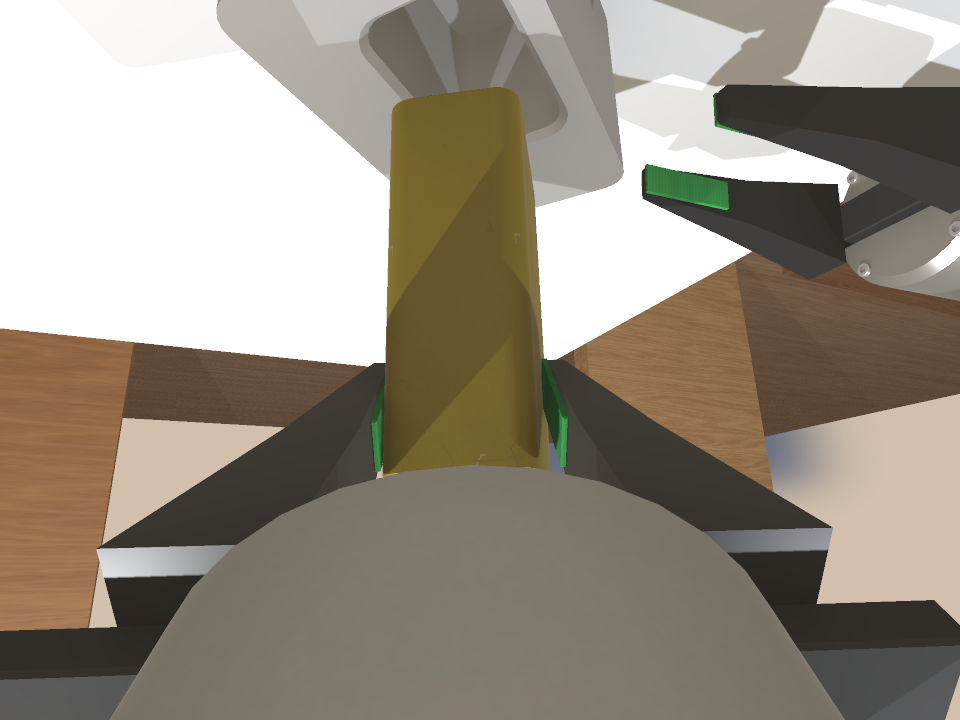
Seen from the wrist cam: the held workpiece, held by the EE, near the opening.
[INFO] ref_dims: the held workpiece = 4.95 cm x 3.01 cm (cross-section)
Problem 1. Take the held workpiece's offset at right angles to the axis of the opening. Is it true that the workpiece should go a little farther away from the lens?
No

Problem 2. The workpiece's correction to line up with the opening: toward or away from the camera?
Toward

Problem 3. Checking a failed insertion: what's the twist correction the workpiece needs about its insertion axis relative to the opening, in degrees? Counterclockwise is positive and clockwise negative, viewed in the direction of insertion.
17°

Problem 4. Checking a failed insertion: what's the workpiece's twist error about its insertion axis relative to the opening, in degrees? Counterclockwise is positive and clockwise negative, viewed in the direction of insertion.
-17°

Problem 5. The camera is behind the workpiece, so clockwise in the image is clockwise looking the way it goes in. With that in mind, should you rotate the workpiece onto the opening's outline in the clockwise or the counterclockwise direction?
Rotate it in the counterclockwise direction.

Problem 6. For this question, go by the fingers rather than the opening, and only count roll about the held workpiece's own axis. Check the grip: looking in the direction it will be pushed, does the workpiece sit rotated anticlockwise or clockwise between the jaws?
It sits rotated anticlockwise between the jaws.

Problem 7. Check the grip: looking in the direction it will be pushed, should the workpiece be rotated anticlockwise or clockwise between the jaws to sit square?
It should be rotated clockwise between the jaws.

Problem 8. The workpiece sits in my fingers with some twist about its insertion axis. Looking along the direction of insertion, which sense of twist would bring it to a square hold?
Clockwise

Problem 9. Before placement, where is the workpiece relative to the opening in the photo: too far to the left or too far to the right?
It's too far to the left.

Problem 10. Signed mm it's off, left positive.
0.8 mm
